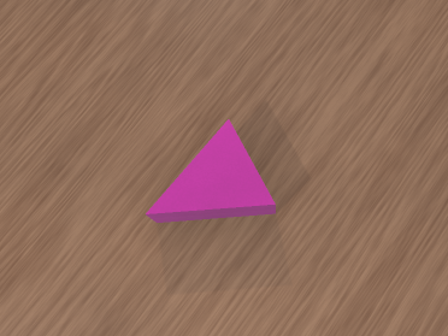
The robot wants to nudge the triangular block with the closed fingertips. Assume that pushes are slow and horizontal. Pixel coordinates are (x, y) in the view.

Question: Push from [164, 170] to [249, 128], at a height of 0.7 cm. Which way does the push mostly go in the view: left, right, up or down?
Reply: right

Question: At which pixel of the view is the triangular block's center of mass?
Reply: [219, 184]

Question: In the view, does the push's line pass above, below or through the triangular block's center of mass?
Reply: Above it

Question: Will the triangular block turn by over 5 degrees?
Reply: Yes
